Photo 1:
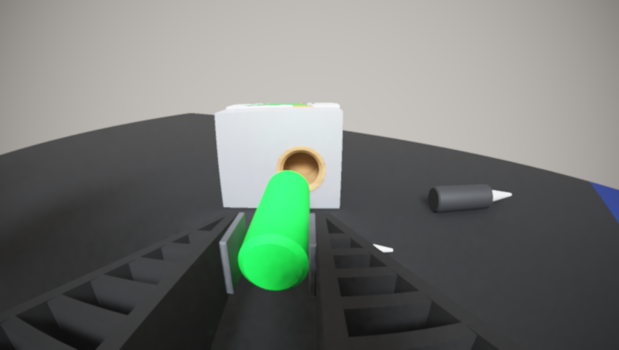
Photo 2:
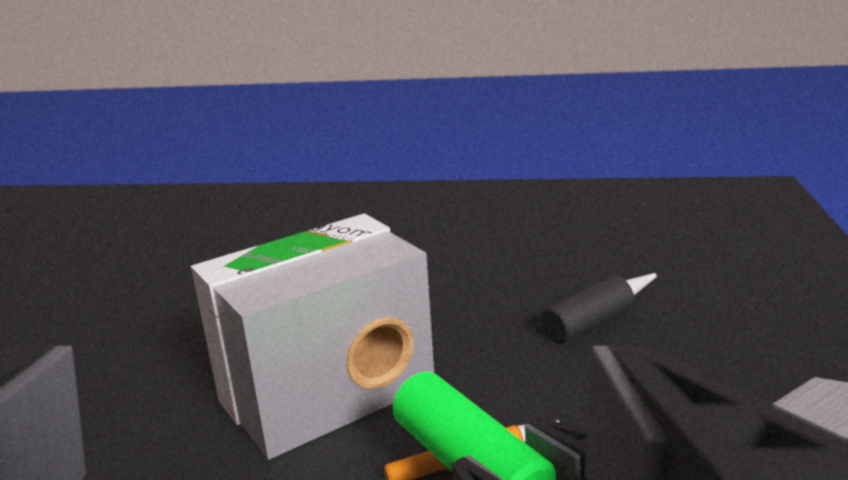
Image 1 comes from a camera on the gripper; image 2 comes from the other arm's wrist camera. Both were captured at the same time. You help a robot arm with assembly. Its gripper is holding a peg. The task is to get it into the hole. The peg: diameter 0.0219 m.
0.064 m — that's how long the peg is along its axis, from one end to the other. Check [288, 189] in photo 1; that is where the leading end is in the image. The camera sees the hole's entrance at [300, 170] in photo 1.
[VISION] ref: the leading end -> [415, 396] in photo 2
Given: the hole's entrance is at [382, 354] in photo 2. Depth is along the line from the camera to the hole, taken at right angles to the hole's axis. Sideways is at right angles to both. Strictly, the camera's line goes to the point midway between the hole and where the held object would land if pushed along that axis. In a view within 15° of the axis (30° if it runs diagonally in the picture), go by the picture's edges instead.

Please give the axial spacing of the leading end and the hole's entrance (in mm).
32.5
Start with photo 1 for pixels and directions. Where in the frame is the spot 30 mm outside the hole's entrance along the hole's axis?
[299, 188]
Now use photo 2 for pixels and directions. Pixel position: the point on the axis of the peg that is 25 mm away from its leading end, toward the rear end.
[455, 430]
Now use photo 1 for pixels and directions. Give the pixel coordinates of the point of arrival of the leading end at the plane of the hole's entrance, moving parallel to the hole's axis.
[292, 170]
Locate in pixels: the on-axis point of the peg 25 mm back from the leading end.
[283, 211]
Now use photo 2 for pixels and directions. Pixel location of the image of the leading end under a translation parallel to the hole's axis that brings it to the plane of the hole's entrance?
[370, 358]
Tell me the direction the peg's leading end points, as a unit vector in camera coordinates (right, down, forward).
[-0.56, -0.30, 0.77]
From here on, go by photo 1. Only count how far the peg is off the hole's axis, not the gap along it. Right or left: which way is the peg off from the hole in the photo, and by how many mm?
Left, 5.5 mm
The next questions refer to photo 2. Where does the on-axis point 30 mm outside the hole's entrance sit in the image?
[424, 388]
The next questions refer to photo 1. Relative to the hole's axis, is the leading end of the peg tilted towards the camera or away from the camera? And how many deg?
0°
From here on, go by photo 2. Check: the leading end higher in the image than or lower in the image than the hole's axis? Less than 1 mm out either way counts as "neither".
lower
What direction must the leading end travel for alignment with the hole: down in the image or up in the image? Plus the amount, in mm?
4.2 mm up
